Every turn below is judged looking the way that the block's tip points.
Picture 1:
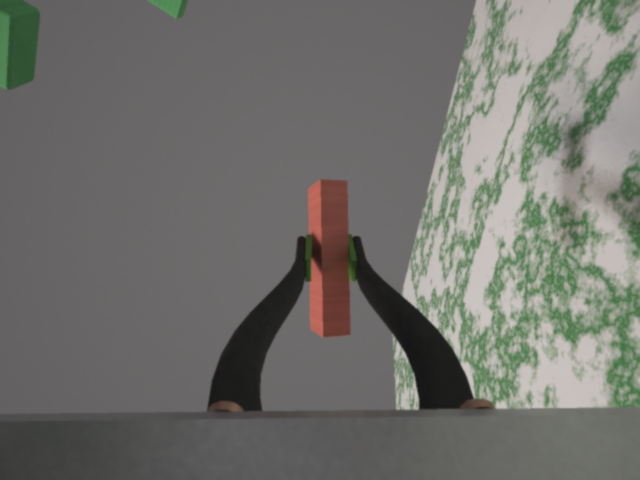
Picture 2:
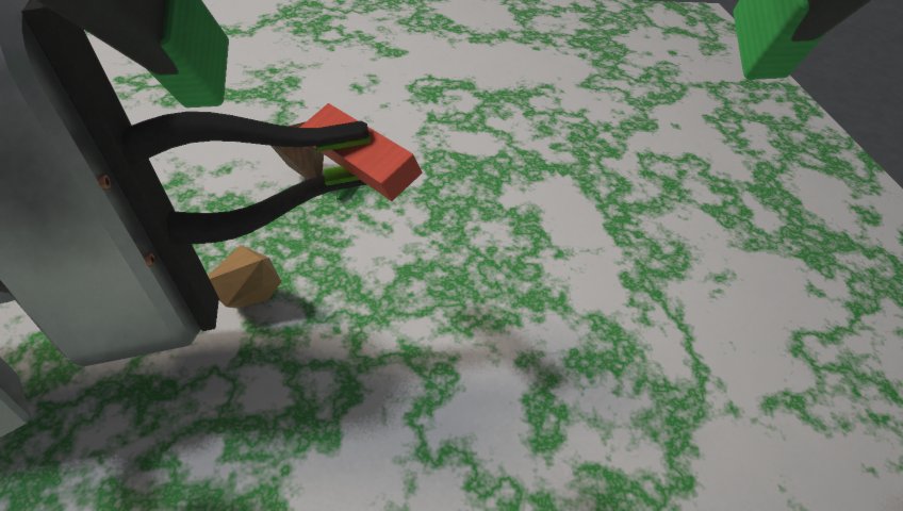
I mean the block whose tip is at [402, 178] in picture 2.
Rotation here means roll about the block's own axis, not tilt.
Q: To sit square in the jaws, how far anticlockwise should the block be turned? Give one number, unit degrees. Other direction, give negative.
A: 17

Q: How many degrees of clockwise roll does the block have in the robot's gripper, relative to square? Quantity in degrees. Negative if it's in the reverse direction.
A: 17
